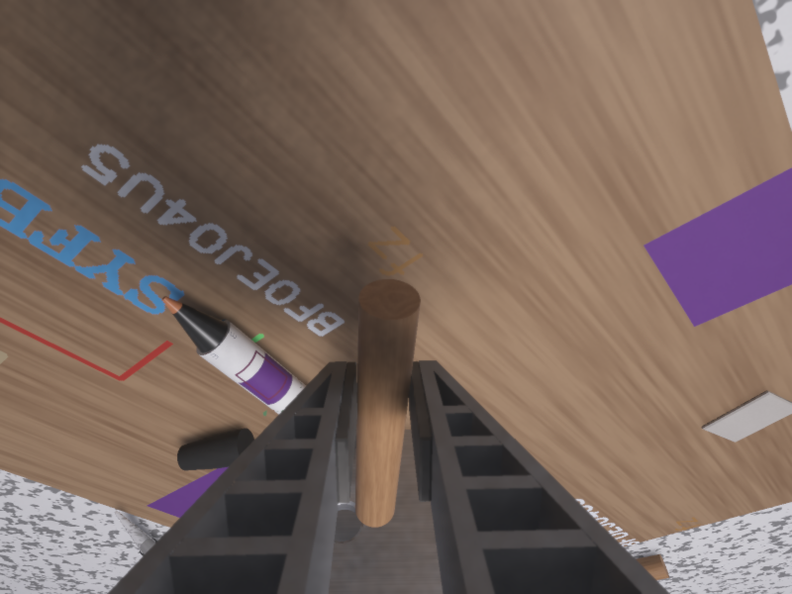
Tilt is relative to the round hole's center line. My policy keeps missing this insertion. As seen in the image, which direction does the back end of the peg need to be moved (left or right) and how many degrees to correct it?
Left, 4 degrees

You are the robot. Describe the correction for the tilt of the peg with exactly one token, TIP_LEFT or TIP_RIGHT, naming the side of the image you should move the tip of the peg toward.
TIP_RIGHT

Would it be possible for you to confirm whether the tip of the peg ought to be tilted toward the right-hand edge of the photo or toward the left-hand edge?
It ought to be tilted toward the right-hand edge.

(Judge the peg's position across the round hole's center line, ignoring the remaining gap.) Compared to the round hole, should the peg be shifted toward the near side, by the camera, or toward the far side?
Toward the far side, 5 mm.

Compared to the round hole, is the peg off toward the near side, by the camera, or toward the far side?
Toward the near side, 5 mm.

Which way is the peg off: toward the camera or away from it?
Toward the camera, 5 mm.

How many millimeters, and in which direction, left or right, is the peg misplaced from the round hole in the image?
12 mm, right

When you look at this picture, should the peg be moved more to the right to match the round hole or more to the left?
left

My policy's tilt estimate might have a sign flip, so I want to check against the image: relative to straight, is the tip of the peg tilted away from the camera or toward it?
The tip is tilted toward the camera.

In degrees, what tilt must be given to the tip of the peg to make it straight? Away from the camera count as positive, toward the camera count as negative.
+2°
